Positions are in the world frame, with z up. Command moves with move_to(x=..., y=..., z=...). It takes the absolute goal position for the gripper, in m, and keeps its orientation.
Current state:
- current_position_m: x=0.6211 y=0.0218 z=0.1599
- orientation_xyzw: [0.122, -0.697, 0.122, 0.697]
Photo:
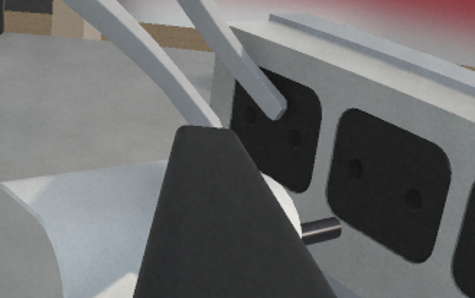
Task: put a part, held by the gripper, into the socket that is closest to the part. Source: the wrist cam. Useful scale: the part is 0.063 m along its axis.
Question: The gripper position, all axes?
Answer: x=0.6211 y=0.0218 z=0.1599

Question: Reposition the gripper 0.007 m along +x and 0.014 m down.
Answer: move_to(x=0.6281, y=0.0218, z=0.1459)

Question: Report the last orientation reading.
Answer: [0.122, -0.697, 0.122, 0.697]
